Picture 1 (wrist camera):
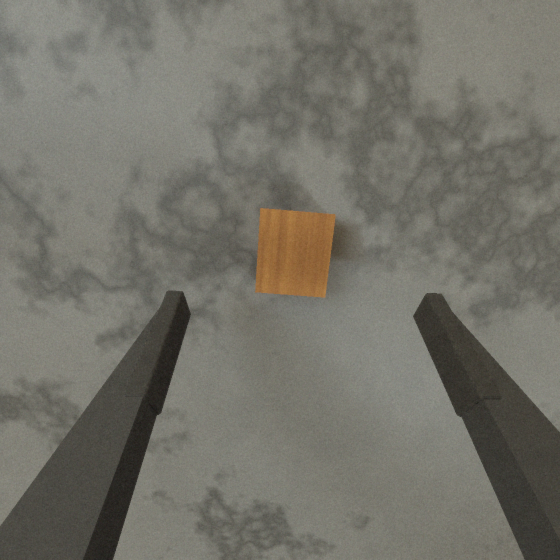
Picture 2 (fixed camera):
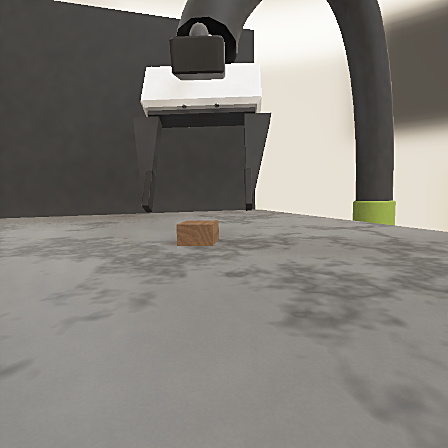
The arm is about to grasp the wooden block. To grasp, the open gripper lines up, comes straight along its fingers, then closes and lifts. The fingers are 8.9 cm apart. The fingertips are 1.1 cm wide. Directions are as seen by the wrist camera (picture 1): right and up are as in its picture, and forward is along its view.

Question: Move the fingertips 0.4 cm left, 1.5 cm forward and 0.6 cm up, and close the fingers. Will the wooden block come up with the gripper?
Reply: Yes.

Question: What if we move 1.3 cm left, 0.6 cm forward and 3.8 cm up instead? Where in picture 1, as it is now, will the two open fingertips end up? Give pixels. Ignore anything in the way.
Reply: [162, 207] and [379, 210]

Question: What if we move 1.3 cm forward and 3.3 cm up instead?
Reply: [197, 223] and [403, 226]

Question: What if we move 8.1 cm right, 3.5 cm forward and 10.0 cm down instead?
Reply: [368, 491] and [539, 492]

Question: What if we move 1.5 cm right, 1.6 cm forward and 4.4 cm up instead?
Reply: [233, 201] and [434, 203]

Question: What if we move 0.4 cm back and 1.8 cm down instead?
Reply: [184, 351] and [423, 352]

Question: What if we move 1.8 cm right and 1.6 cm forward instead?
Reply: [241, 299] and [441, 301]
